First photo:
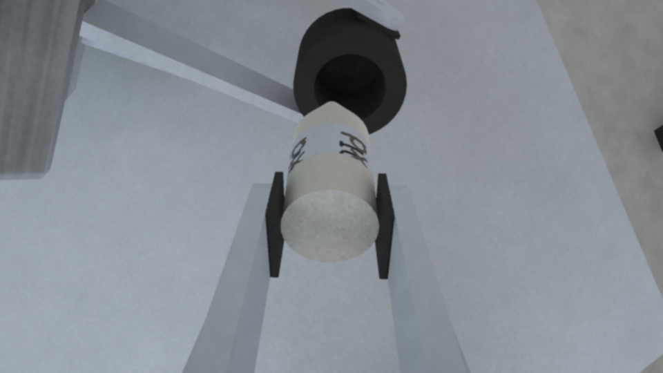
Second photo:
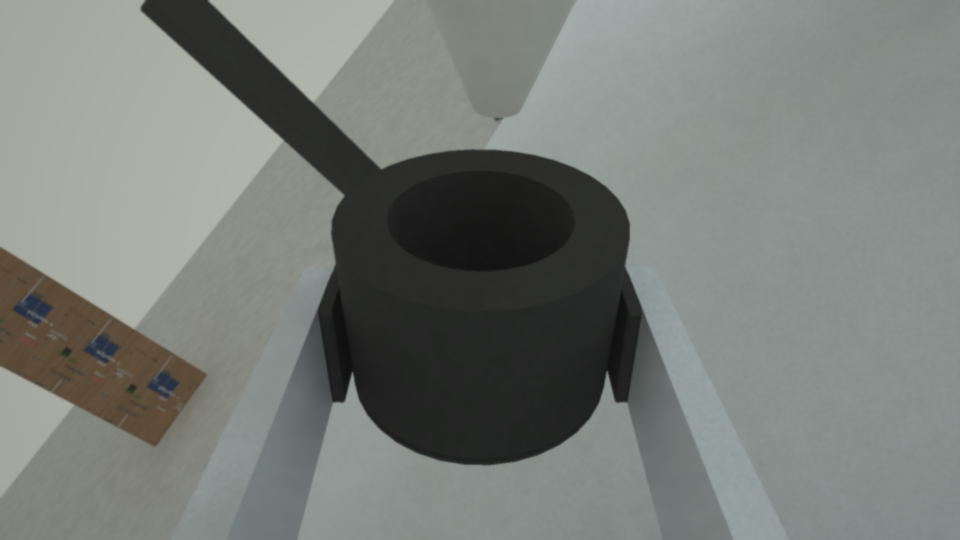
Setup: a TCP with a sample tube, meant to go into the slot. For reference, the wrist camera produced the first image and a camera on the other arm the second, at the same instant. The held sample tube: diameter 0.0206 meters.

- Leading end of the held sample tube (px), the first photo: x=331, y=109
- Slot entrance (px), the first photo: x=349, y=89
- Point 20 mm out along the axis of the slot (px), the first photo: x=351, y=118
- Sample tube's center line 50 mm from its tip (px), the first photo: x=329, y=218
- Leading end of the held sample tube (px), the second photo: x=497, y=108
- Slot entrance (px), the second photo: x=480, y=215
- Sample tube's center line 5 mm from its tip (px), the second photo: x=498, y=61
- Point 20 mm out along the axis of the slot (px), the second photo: x=482, y=62
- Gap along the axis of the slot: 17 mm
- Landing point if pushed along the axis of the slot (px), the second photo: x=494, y=241
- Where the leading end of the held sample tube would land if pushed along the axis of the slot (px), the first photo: x=332, y=85
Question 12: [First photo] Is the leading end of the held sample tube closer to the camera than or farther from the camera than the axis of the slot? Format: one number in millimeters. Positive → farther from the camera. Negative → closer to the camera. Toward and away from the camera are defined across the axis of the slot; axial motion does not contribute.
-2
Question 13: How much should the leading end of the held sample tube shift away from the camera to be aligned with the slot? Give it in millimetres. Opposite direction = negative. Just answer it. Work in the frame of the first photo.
2
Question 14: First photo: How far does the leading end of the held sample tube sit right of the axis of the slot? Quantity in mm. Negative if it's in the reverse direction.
-6
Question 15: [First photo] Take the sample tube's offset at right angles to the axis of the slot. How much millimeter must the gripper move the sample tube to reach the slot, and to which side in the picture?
6 mm to the right
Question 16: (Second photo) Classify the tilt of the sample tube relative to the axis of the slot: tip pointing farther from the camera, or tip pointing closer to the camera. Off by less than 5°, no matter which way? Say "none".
none
